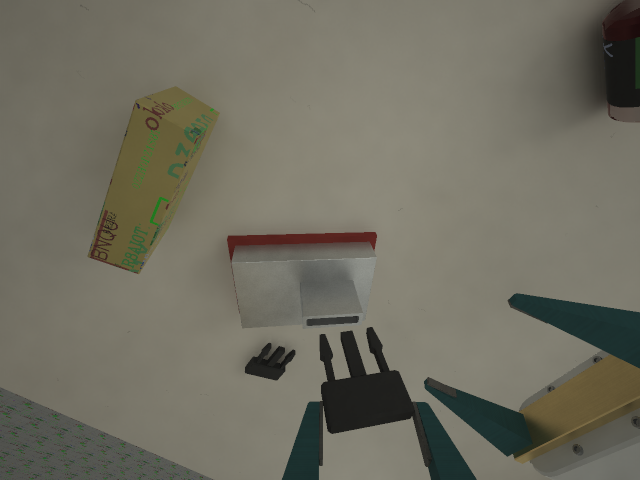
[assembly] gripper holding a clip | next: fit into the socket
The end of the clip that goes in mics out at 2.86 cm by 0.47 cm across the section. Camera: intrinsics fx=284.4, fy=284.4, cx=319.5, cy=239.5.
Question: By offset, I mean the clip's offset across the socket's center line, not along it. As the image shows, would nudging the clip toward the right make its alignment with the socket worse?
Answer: Yes
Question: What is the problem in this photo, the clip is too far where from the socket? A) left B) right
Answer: B
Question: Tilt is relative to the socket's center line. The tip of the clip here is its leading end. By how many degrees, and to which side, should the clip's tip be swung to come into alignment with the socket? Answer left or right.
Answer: 3.1 degrees, right
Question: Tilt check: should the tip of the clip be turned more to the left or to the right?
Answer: right
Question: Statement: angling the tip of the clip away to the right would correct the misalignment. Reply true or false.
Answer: true
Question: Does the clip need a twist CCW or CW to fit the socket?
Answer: It needs a 2.6° twist CW.
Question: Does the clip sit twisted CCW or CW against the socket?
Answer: It sits twisted 2.6° CCW.
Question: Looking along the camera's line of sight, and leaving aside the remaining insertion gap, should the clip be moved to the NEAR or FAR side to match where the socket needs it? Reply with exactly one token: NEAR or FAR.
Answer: FAR
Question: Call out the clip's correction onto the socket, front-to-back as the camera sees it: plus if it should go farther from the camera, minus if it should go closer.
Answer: +13.7 mm
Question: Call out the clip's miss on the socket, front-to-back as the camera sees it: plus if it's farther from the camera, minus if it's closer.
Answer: -13.7 mm
